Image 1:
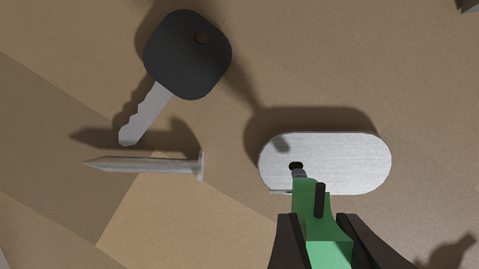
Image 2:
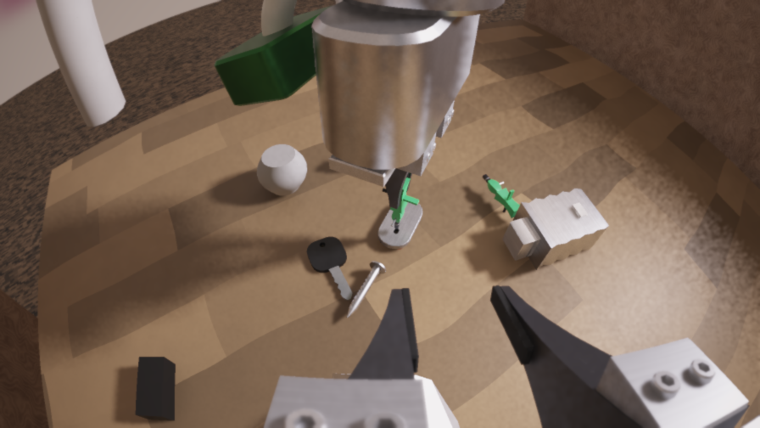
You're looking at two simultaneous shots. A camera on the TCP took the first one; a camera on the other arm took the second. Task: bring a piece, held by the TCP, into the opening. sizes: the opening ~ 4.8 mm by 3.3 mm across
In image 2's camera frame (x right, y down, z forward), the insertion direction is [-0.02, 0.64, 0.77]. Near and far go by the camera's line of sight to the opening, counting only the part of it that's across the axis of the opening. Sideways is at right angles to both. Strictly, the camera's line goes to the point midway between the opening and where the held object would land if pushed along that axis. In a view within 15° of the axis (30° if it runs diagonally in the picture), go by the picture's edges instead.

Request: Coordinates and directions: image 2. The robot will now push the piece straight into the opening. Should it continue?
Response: Yes. It's lined up and straight, so slide it straight in.

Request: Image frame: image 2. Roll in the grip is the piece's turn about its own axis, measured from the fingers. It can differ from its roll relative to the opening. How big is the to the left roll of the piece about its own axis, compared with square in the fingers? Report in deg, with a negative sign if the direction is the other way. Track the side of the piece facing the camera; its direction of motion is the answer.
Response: 0.0
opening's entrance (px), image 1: (295,166)
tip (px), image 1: (298,172)
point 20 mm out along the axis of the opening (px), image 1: (306,196)
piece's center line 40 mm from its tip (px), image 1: (327,253)
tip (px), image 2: (396,226)
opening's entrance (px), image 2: (396,231)
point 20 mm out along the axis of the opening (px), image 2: (398,211)
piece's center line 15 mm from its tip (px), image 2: (398,211)
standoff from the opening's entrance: 5 mm
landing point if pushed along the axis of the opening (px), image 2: (396,231)
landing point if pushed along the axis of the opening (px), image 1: (295,166)
